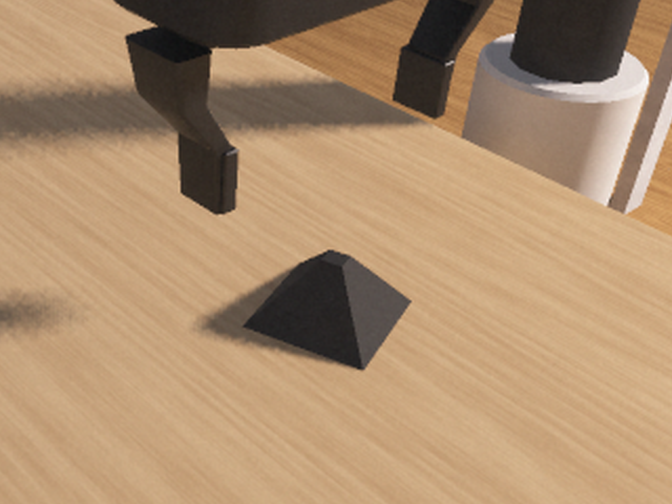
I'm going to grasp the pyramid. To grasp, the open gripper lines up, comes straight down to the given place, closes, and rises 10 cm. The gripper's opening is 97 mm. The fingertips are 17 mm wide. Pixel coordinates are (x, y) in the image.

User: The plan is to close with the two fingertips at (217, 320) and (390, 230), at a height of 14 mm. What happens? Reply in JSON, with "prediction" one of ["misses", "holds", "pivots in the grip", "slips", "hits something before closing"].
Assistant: {"prediction": "slips"}
